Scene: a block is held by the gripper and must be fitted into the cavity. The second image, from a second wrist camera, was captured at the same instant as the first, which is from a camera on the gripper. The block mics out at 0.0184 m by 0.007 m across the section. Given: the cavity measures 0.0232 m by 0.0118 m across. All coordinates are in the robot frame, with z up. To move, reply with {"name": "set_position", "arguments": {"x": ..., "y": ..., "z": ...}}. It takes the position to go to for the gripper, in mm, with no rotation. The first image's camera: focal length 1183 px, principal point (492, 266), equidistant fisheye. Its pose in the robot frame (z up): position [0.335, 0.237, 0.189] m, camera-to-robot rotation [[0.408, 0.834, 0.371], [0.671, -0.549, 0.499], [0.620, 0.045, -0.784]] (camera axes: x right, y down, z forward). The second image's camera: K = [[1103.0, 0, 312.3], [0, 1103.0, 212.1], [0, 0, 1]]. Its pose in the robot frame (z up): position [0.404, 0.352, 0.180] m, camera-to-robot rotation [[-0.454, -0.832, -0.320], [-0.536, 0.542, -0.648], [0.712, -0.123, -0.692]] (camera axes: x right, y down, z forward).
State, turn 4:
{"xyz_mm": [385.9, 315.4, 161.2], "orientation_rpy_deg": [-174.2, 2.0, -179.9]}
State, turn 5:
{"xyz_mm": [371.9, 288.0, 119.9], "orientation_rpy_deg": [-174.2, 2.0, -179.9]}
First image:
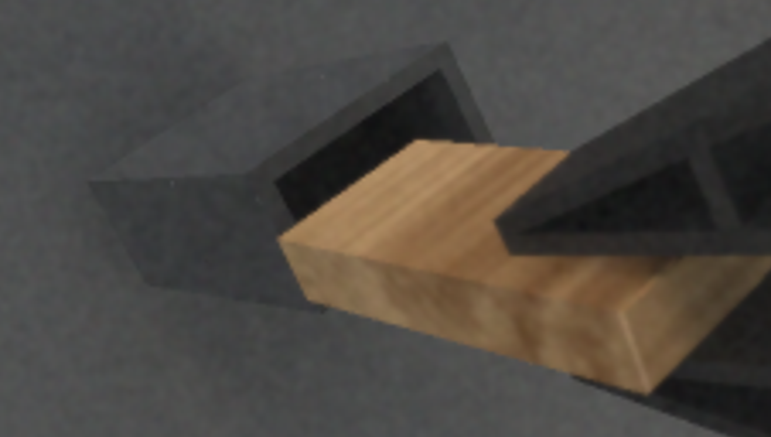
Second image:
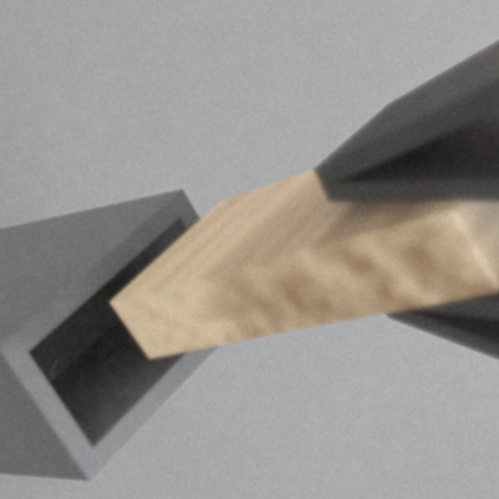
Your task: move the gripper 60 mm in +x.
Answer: {"name": "set_position", "arguments": {"x": 431.9, "y": 288.0, "z": 119.9}}
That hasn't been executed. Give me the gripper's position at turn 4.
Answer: [385.9, 315.4, 161.2]
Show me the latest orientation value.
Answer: [-174.2, 2.0, -179.9]
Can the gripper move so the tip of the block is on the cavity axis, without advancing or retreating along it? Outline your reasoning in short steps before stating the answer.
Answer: Now at [371.9, 288.0, 119.9]
Move by [-1.5, 6.3, 0.0]
x: 371.9 - 1.5 = 370.4
y: 288.0 + 6.3 = 294.3
z: 119.9 + 0.0 = 119.9
Answer: {"name": "set_position", "arguments": {"x": 370.4, "y": 294.3, "z": 119.9}}
